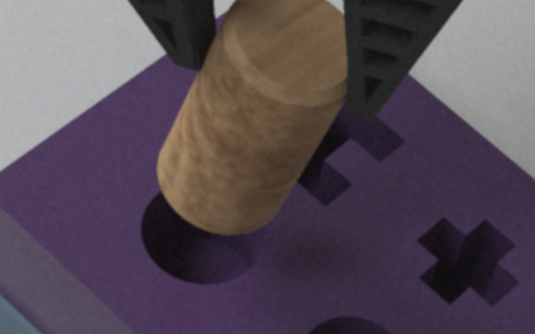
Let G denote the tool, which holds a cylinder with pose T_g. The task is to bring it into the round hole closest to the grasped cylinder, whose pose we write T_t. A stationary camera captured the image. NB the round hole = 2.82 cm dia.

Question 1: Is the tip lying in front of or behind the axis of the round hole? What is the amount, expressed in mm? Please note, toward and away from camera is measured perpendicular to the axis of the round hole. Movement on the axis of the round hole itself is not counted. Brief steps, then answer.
Tip at [218, 182], round hole at [203, 230]
Gap along the axis ≈ 24.0 mm
Pushed straight in, it lands at [210, 241]
Its miss has a component of 9.9 px toward the viewer
Scale that way ≈ 3.77 px/mm
Offset = 9.9 / 3.77 = 2.6 mm
Final answer: In front, 2.6 mm
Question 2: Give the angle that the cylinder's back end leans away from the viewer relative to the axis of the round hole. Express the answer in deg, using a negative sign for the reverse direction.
-1
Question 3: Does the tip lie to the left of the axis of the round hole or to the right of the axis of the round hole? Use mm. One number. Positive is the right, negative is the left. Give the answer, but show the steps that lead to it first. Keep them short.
Tip at [218, 182], round hole at [203, 230]
Gap along the axis ≈ 24.0 mm
Pushed straight in, it lands at [210, 241]
Its miss has a component of 8.0 px to the right
Scale that way ≈ 4.48 px/mm
Offset = 8.0 / 4.48 = 1.8 mm
Final answer: 1.8
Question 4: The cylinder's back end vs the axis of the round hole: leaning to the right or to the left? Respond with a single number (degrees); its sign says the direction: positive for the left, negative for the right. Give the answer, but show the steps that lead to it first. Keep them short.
Tip at [218, 182]
50 mm back along its center line: [290, 50]
If it were straight, that would be at [239, 37]
The difference has a component of 52.1 px to the right
At about 5.25 px/mm, that's 52.1 / 5.25 = 9.9 mm
Its back end leans asin(9.9 / 50) = 11° that way, so its tip points to the left
Final answer: -11
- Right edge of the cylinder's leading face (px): [272, 195]
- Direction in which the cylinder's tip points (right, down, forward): [-0.36, 0.49, 0.80]
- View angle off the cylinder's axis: 35°
